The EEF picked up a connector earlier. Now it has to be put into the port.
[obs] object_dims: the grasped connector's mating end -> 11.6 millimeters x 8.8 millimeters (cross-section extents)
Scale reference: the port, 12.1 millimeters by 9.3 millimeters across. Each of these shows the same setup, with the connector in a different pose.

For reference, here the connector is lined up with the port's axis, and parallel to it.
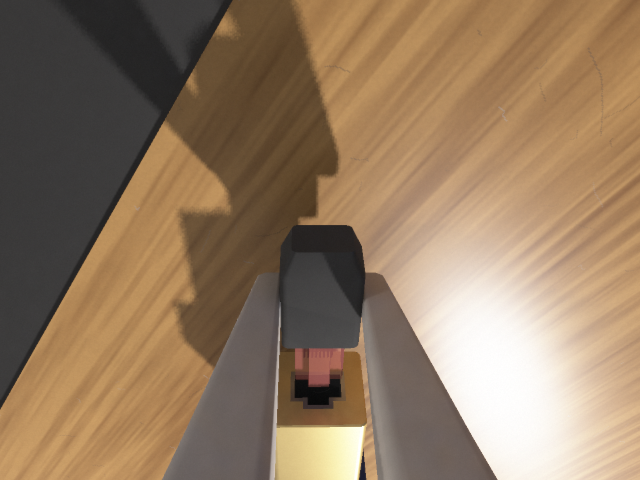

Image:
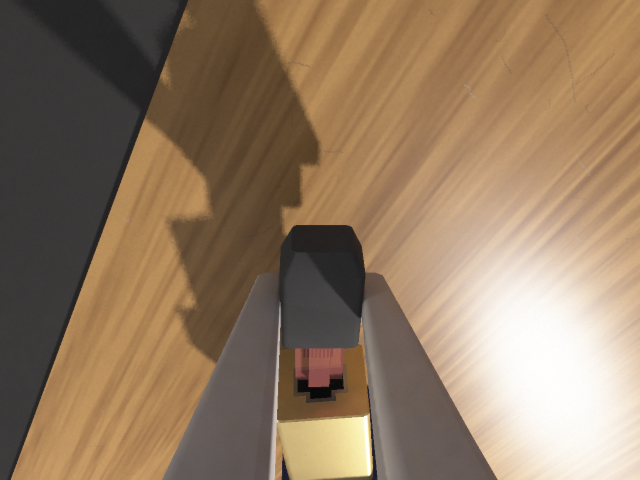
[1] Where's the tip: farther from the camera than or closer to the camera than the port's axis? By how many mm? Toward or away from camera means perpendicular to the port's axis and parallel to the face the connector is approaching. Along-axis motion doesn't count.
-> closer, 1.9 mm
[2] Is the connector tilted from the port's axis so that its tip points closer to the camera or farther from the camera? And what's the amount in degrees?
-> farther, 1 deg
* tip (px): x=318, y=369

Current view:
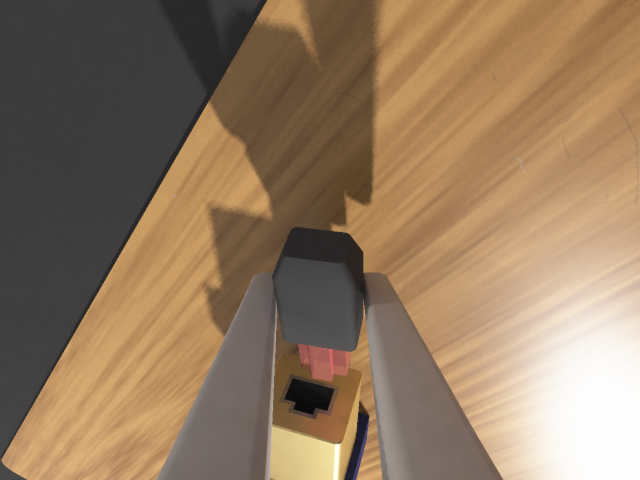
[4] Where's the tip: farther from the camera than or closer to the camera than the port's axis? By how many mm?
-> farther, 1.5 mm
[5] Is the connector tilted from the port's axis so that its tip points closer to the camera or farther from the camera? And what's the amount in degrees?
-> farther, 4 deg
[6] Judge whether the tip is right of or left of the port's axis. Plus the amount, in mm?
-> right, 4.4 mm
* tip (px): x=326, y=362

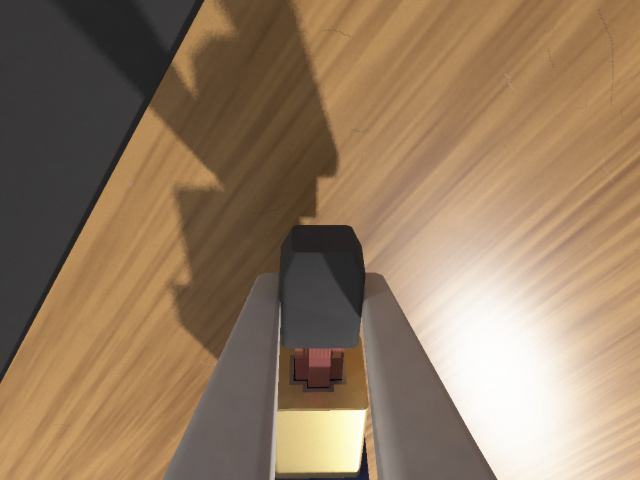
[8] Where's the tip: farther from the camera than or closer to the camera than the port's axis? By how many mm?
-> 0.0 mm
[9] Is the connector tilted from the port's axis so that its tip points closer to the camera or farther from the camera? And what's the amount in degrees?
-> 0 deg
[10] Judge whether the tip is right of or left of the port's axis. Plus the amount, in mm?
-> right, 0.2 mm
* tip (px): x=318, y=369

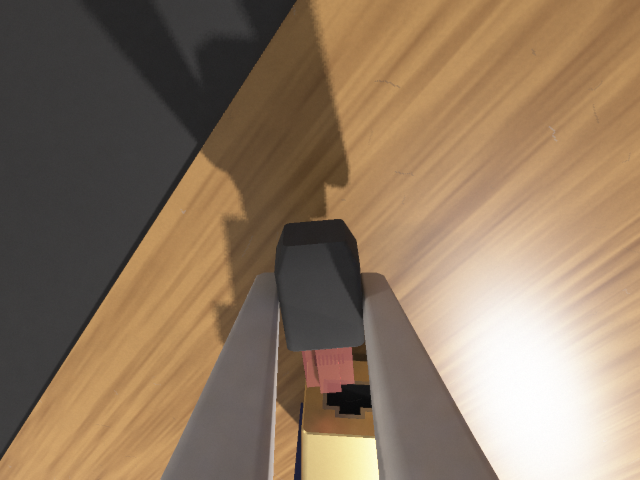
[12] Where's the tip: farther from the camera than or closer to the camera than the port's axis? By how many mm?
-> closer, 2.0 mm
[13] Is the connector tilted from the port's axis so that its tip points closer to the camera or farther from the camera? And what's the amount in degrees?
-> closer, 5 deg
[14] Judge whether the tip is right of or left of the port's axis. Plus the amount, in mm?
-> left, 5.4 mm
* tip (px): x=330, y=375

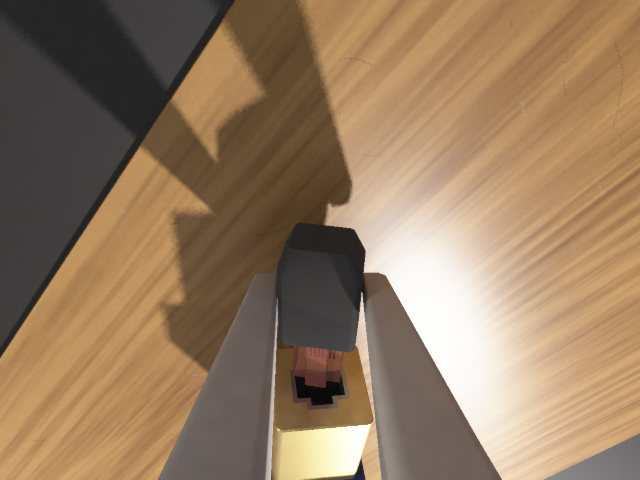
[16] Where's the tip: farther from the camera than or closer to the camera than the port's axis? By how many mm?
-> farther, 2.3 mm
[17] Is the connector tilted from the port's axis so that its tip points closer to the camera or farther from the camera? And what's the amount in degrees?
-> closer, 4 deg
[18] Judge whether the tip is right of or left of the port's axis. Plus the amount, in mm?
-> left, 0.9 mm
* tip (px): x=318, y=369
